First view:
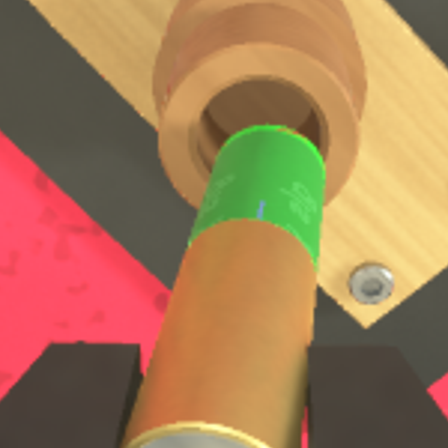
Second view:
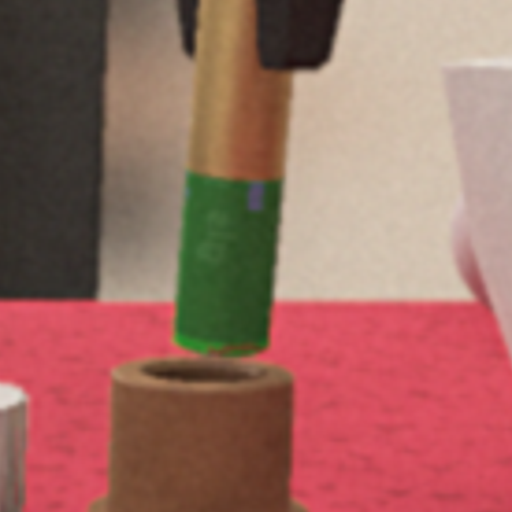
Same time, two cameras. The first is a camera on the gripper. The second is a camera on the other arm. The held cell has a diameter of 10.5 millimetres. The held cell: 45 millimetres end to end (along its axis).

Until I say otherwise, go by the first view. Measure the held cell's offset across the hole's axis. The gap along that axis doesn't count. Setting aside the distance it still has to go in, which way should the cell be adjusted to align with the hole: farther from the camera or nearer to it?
Nearer

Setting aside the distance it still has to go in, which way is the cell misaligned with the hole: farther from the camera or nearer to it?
Farther

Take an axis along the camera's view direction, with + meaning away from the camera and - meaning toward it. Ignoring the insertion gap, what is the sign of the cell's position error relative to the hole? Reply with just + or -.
+

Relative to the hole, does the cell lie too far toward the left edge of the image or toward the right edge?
It lies too far toward the right edge.

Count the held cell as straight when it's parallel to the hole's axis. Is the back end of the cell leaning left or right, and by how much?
Left, 5°
